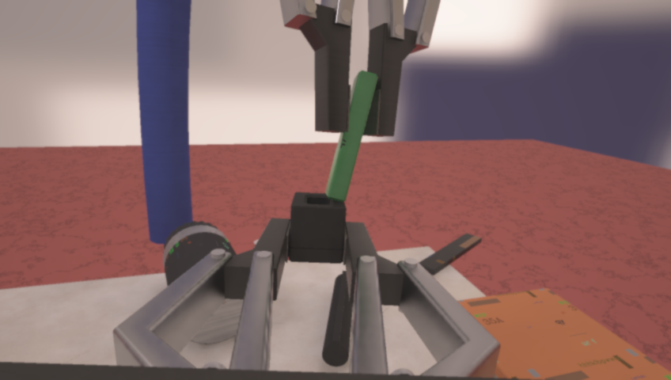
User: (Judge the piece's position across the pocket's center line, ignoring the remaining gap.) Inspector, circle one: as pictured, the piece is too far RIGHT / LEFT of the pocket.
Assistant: Right

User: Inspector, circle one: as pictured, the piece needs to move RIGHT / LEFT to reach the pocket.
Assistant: Left

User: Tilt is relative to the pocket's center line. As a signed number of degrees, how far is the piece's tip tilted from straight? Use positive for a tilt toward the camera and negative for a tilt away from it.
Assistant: +6°

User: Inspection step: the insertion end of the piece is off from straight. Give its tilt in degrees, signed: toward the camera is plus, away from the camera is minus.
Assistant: 6°

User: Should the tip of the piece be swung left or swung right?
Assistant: It should be swung right.

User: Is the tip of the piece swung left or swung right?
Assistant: It's swung left.
